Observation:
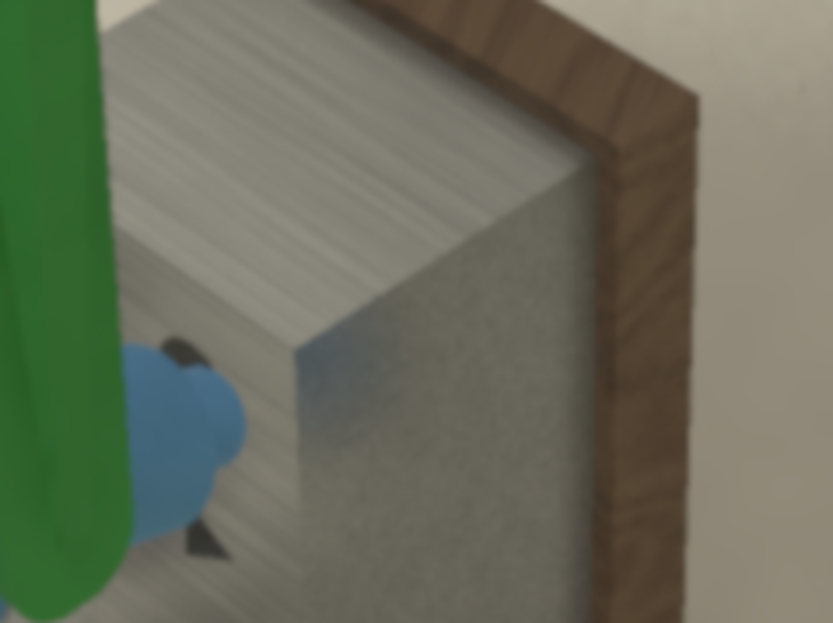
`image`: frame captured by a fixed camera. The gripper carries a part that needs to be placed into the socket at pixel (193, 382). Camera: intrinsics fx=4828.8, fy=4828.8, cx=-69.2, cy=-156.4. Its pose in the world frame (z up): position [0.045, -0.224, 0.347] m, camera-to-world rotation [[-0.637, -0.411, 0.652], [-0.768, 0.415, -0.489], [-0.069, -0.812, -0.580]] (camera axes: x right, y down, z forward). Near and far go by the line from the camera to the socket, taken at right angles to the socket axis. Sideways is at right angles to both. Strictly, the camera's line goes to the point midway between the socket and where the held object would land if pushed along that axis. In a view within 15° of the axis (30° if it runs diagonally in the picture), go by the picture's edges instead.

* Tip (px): (210, 416)
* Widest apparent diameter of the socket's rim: 104 px
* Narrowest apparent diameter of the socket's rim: 50 px
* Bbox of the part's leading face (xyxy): [174, 368, 246, 464]
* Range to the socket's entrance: 43.1 cm
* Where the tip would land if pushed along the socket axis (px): (335, 335)
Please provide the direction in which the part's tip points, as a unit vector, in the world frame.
[0.04, -0.95, -0.31]
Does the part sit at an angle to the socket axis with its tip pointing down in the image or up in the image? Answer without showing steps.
Down
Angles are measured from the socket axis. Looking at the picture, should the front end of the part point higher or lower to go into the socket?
higher
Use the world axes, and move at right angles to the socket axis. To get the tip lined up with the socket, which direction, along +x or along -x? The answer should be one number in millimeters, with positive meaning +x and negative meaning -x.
19
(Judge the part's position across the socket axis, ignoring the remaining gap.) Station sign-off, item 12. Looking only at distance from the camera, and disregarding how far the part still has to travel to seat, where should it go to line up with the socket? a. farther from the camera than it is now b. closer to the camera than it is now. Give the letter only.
a
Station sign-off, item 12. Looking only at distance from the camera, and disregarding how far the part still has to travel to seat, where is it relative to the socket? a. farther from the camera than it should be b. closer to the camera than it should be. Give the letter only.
b
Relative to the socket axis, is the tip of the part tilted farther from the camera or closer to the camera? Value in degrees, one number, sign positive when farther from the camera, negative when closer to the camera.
15
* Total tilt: 18 deg
